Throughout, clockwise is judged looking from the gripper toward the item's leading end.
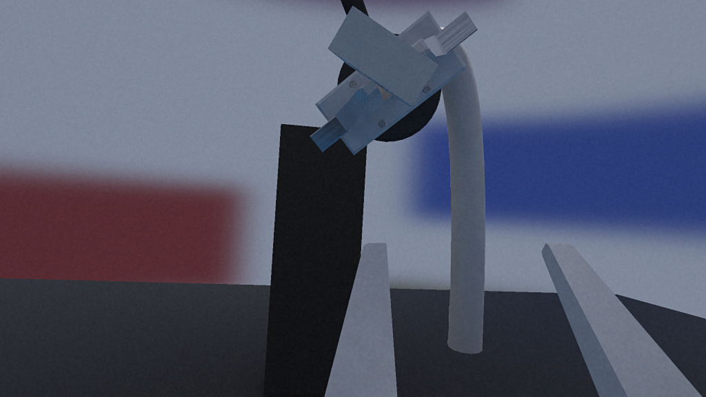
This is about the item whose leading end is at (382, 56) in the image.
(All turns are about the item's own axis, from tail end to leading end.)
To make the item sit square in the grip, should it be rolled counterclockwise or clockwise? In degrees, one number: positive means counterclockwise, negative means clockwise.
19

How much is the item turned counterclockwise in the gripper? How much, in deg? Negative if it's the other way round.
-19
